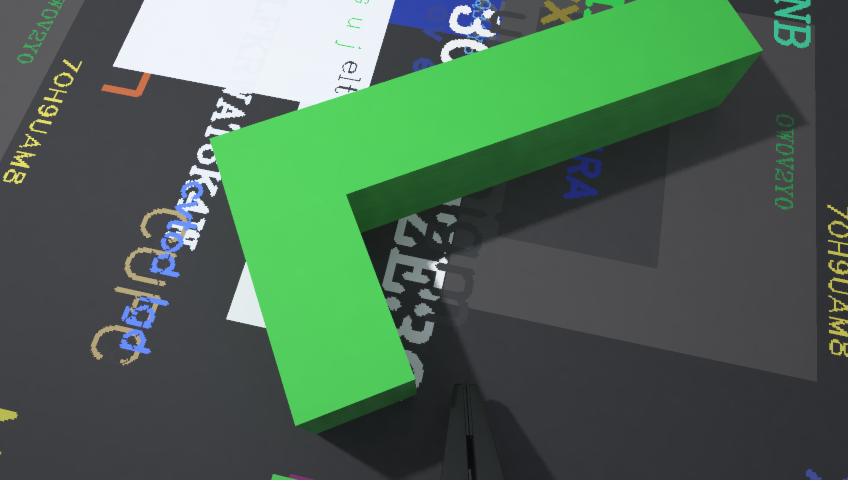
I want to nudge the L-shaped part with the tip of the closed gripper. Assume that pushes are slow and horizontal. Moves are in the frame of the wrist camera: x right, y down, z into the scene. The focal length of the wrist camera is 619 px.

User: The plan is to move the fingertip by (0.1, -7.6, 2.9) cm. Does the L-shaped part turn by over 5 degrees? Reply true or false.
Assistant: false

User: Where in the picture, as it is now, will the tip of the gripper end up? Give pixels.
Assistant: (461, 126)
